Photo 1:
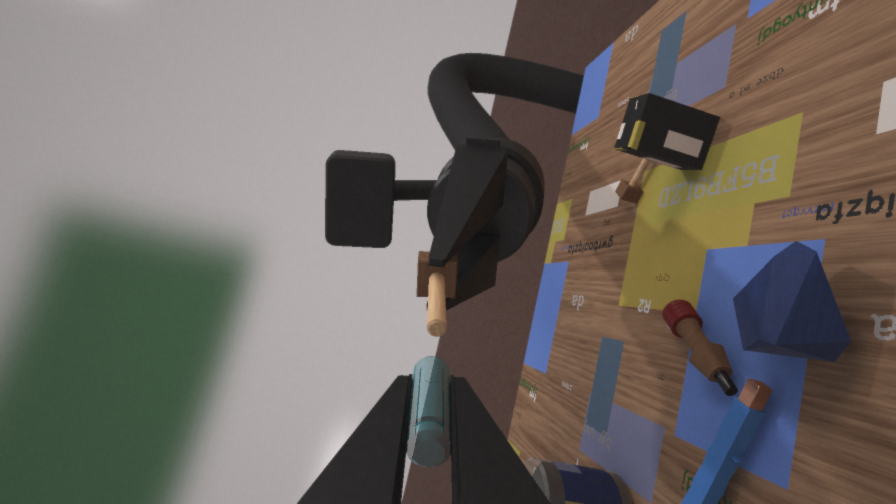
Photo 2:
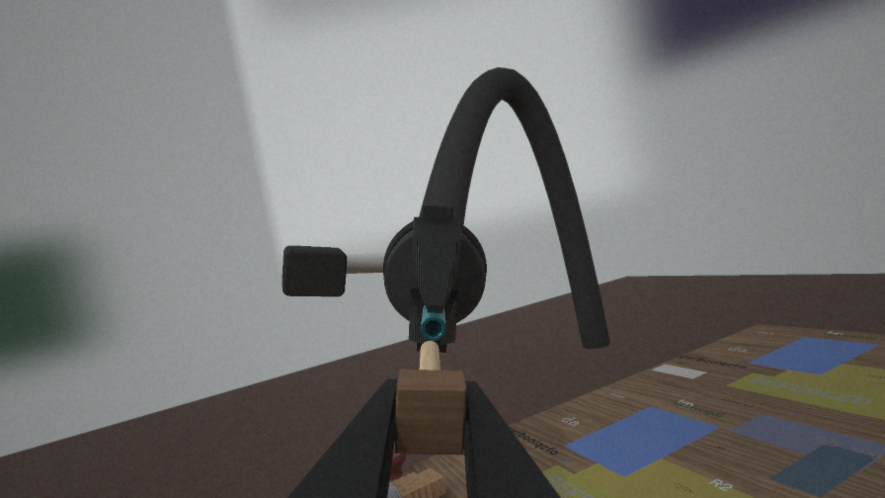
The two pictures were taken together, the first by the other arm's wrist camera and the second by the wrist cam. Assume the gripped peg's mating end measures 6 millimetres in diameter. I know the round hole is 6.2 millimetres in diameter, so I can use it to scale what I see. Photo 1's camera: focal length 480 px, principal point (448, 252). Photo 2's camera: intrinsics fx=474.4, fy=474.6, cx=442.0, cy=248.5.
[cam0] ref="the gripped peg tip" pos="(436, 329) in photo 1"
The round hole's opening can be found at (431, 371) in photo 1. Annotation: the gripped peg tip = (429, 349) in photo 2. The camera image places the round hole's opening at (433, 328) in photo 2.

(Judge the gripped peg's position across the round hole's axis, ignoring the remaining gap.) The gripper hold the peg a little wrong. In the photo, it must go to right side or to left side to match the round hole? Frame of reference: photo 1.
Left side
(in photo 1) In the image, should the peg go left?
Yes
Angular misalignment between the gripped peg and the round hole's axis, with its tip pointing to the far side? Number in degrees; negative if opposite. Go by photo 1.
-0.9
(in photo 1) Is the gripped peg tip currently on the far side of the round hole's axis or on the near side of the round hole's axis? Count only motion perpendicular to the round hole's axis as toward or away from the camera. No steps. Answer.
near side
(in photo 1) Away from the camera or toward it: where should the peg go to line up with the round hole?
Away from it
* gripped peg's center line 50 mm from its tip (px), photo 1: (436, 271)
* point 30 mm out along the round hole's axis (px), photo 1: (433, 318)
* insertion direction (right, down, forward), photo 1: [0.01, 0.33, -0.95]
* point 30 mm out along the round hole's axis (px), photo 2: (432, 355)
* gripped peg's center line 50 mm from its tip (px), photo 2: (430, 417)
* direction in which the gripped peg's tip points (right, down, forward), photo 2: [-0.03, -0.09, 1.00]
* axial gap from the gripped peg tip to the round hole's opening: 21 mm
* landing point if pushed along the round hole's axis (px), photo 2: (430, 331)
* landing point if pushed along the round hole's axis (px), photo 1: (435, 367)
